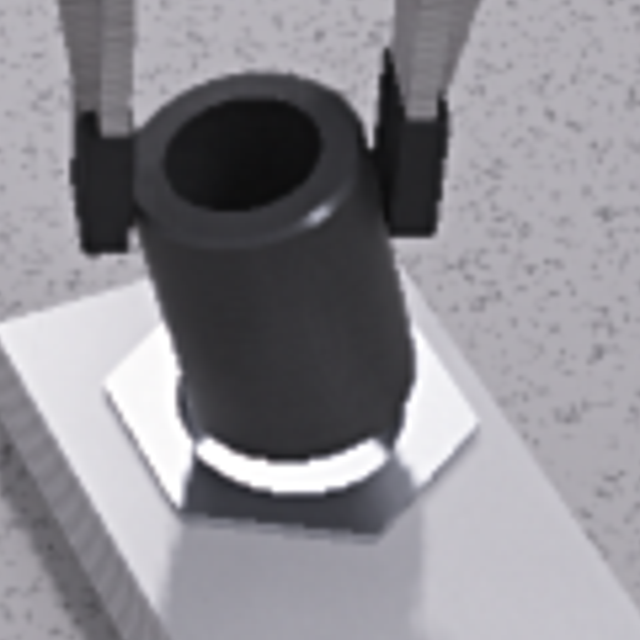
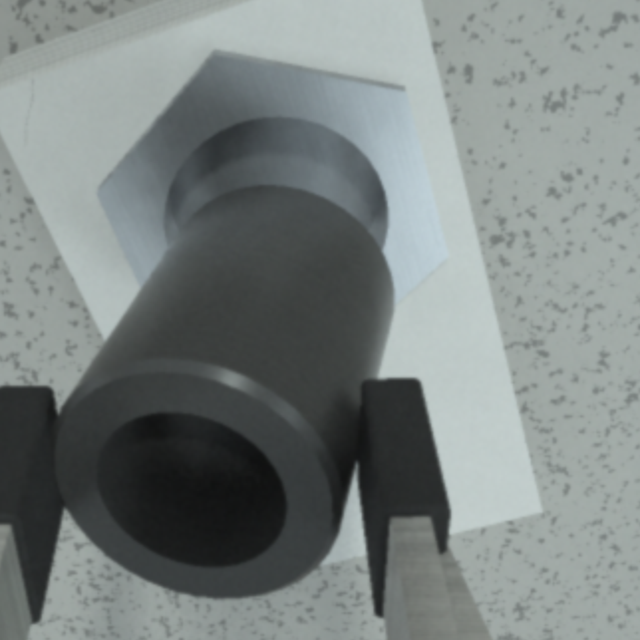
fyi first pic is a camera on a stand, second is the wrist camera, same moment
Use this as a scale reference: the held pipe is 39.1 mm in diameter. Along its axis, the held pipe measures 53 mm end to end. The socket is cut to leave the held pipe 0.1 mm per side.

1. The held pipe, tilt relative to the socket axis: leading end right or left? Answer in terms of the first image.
Right
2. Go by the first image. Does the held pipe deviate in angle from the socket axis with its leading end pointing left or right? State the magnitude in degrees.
Right, 14°
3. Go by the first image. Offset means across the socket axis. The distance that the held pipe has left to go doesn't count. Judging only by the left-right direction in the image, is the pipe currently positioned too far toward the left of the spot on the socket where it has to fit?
No
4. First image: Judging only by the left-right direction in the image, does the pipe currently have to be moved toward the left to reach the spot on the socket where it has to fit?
Yes
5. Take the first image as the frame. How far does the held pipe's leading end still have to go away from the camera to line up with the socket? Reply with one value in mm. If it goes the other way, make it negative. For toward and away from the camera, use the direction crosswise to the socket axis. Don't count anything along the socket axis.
5.9
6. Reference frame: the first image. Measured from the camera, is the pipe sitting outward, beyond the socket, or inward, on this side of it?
Inward
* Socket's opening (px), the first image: (290, 401)
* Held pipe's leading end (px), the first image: (301, 374)
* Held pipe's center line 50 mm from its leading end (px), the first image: (245, 167)
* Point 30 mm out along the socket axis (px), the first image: (301, 280)
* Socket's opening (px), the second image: (276, 225)
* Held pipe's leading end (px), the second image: (278, 294)
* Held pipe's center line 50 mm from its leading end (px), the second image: (197, 478)
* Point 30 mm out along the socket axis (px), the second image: (280, 315)
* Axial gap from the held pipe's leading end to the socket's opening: 13.5 mm
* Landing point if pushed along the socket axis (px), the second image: (276, 256)
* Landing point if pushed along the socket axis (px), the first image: (296, 428)
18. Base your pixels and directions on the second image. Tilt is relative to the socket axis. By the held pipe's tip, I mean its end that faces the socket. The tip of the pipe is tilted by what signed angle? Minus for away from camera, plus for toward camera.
-2°
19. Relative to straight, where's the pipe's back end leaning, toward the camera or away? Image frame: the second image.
It's leaning toward the camera.
